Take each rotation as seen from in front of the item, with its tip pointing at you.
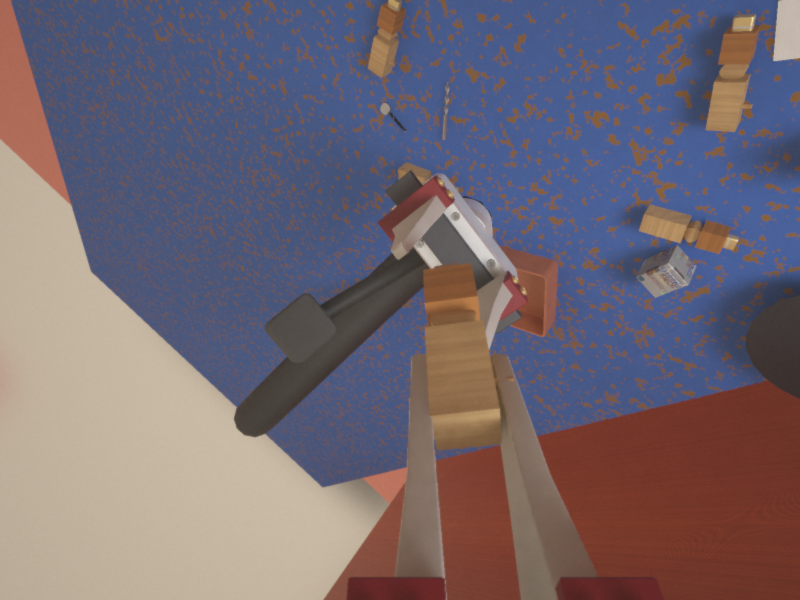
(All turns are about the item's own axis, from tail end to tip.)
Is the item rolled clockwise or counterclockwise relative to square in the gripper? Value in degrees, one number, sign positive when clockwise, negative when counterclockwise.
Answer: 10
